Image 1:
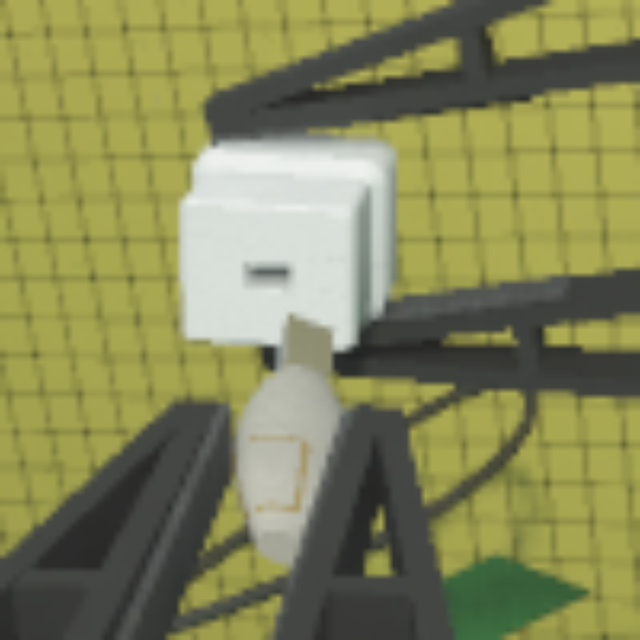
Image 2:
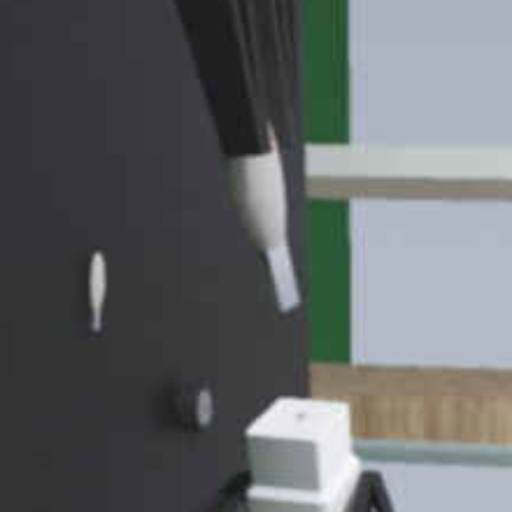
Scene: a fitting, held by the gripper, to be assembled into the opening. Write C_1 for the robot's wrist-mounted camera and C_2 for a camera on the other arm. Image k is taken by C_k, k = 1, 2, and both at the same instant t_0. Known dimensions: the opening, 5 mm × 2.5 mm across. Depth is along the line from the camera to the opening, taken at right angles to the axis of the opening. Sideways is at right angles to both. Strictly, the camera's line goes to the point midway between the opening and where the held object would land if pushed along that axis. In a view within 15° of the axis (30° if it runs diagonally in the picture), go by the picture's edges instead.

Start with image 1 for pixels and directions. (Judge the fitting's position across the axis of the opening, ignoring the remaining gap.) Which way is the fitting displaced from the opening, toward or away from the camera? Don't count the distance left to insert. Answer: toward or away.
toward
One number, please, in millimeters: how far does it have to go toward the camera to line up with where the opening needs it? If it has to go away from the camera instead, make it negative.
-7 mm
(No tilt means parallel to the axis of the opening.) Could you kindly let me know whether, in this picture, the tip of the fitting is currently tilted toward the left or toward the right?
The tip is tilted toward the left.
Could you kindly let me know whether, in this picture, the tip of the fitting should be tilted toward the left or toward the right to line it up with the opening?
The tip should be tilted toward the right.
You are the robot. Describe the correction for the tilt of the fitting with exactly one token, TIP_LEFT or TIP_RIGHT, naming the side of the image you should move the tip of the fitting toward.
TIP_RIGHT
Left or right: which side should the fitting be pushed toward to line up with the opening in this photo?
left
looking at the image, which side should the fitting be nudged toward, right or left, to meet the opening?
left
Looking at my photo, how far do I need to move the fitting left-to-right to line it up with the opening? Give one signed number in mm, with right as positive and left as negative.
-6 mm
